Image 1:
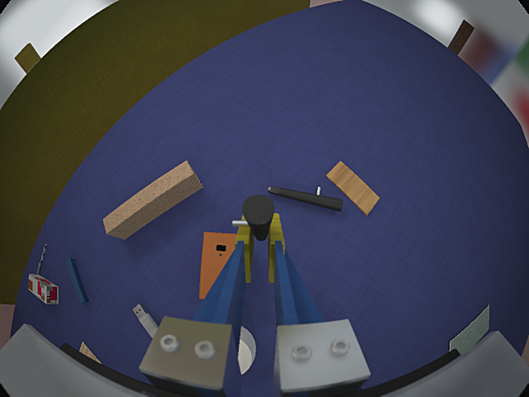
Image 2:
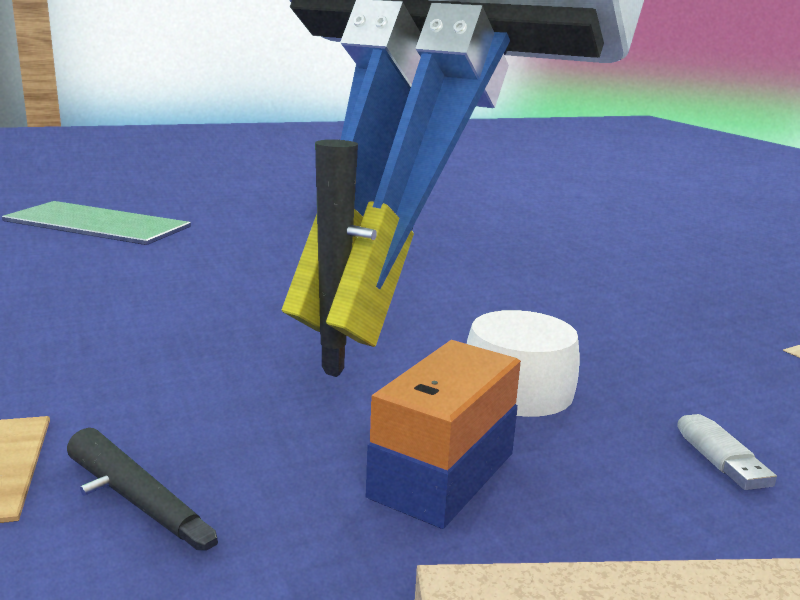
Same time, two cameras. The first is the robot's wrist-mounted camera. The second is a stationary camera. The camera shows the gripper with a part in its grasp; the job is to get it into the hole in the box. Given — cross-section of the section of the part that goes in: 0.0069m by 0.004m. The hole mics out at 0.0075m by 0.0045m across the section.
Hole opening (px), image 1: [221, 248]
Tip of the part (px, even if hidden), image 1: [261, 237]
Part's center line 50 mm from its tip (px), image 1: [259, 222]
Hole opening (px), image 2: [426, 389]
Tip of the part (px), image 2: [332, 374]
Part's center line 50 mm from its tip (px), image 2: [335, 220]
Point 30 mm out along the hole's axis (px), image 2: [432, 298]
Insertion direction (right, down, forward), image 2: [-0.05, 0.93, 0.36]
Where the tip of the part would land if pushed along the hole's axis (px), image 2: [332, 375]
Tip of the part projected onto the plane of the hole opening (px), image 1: [261, 237]
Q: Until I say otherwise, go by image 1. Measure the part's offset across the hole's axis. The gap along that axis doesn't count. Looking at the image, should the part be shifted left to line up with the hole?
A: Yes
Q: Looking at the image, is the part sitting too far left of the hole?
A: No
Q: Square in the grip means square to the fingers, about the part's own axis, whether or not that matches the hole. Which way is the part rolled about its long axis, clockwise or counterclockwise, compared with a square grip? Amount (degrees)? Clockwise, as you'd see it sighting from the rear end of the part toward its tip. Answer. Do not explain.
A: 0°
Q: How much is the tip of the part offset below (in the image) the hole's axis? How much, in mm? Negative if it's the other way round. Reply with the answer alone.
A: -7.9
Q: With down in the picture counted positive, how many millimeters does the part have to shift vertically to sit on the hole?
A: 7.9 mm
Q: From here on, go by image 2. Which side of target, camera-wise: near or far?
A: Far.
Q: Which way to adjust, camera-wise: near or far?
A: Near.
